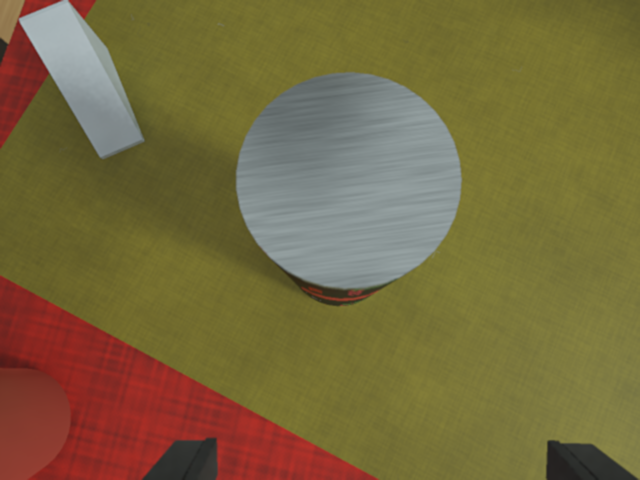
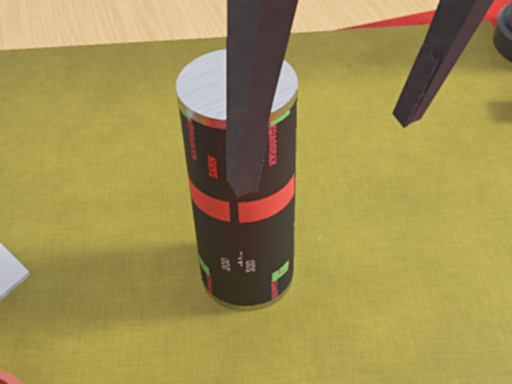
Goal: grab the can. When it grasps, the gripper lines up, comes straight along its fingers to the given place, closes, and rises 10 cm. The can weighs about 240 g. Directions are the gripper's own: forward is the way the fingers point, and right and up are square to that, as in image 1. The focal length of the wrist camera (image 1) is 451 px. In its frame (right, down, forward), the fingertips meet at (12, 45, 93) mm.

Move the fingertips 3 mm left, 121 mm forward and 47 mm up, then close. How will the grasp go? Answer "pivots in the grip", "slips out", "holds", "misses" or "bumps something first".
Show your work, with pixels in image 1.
Open fingertips: (273, 212) and (418, 212)
Their height above the table: 32 mm
Way in: clear.
The fingers overlap it by 106 mm from their tips.
Width at the pads: 52 mm
Once gripped, the pads press on it about 5° from head-on.
Weight: about 240 g
Center of mass: (341, 231)
The pads can hold that.
Answer: holds
